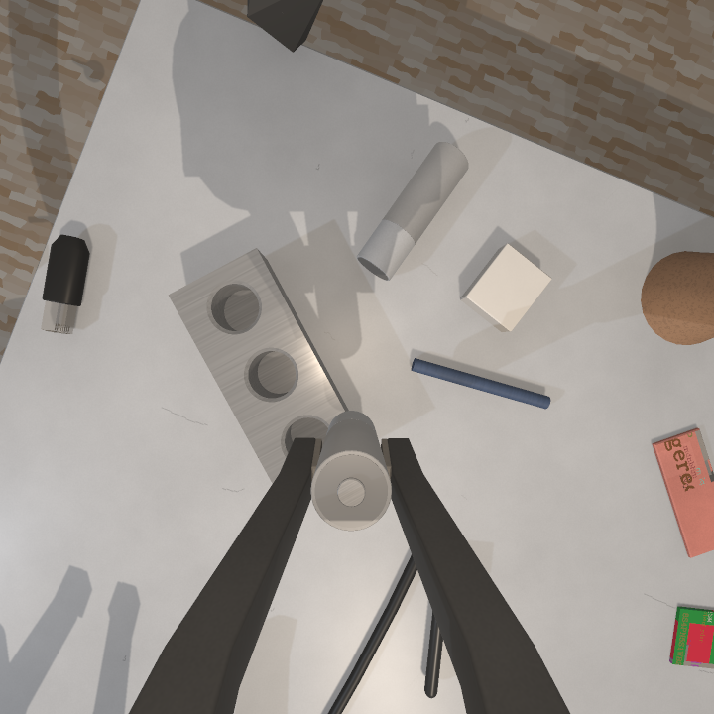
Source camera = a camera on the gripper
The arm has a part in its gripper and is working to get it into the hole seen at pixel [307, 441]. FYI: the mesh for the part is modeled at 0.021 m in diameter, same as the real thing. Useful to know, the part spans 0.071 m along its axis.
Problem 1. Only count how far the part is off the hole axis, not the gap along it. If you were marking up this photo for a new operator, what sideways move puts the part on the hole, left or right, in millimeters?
Left, 20.8 mm

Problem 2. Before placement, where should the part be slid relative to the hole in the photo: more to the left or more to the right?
It should be slid more to the left.

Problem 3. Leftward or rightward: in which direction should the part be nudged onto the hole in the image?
Leftward

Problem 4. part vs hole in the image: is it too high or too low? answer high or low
high

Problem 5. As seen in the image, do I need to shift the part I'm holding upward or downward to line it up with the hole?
downward
